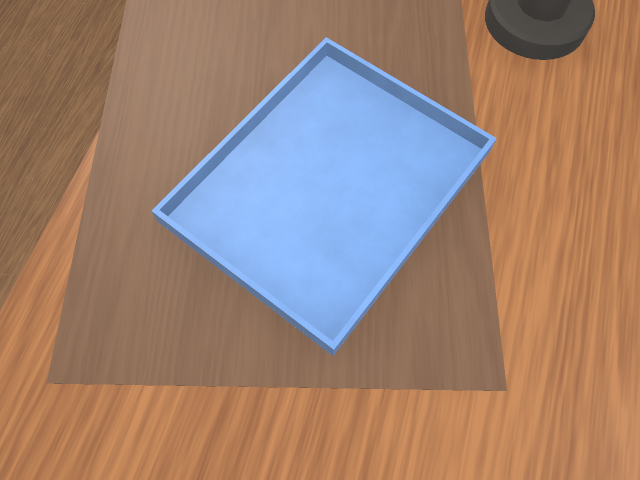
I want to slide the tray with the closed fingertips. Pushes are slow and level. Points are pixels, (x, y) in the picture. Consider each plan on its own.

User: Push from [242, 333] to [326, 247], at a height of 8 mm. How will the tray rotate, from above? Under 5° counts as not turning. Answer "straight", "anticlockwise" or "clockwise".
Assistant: anticlockwise

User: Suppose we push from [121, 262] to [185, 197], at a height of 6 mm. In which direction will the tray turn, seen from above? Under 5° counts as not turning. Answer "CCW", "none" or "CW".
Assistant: CW

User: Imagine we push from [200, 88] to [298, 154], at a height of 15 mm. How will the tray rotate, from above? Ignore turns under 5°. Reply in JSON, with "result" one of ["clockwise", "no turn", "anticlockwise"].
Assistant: {"result": "no turn"}
